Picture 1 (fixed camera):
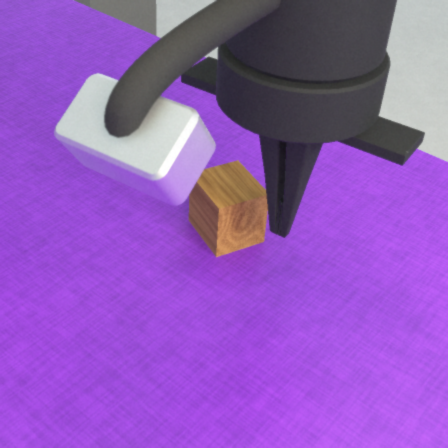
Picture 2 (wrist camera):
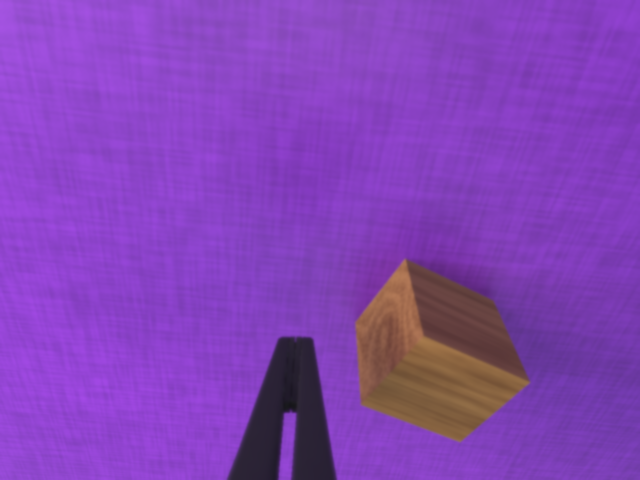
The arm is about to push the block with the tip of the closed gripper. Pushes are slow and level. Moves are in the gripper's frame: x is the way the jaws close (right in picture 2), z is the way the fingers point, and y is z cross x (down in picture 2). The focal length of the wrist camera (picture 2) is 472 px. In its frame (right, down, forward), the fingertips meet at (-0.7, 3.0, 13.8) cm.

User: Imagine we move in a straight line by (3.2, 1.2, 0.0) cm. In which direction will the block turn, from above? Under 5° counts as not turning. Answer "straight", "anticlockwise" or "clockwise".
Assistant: straight
